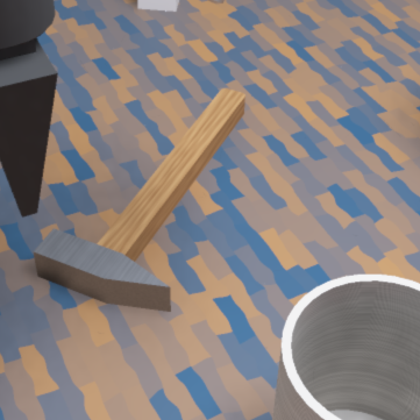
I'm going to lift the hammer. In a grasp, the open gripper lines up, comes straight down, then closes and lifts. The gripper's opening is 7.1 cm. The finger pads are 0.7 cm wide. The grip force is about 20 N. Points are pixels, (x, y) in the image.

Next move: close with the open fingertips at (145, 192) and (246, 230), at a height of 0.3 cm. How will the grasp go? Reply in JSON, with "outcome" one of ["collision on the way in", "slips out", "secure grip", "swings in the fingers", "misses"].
{"outcome": "swings in the fingers"}
